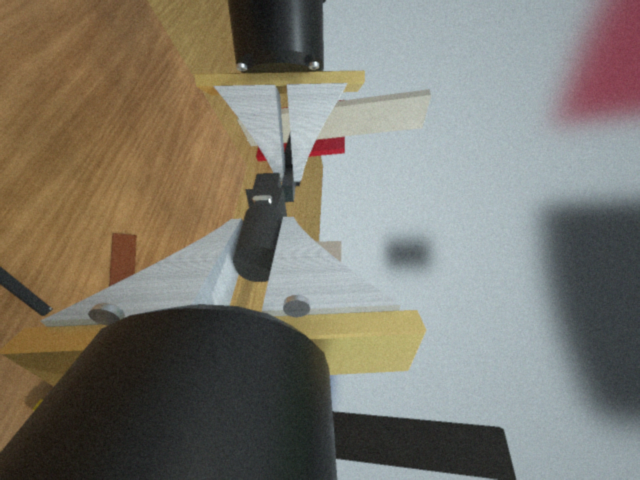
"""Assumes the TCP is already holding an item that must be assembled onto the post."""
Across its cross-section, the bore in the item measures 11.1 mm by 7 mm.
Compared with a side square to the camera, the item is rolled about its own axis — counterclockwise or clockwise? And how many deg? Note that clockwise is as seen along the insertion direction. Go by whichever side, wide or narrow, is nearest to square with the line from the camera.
17 degrees counterclockwise
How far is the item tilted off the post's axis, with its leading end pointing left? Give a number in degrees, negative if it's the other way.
4
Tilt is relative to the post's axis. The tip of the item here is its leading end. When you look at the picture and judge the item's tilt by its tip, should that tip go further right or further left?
The tip should go further right.
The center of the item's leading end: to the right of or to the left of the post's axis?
Left
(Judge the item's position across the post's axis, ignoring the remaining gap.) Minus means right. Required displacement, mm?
-9.9 mm
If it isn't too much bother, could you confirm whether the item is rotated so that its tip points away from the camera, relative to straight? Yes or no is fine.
No
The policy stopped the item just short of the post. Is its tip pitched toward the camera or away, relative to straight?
Its tip is pitched toward the camera.
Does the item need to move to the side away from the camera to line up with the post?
Yes
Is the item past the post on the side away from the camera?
No
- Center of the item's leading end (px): (270, 186)
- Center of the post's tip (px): (287, 194)
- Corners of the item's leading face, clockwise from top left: (256, 173), (279, 172), (283, 199), (261, 200)
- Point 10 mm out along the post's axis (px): (286, 202)
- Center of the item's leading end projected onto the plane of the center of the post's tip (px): (271, 184)
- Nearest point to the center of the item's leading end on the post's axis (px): (287, 196)
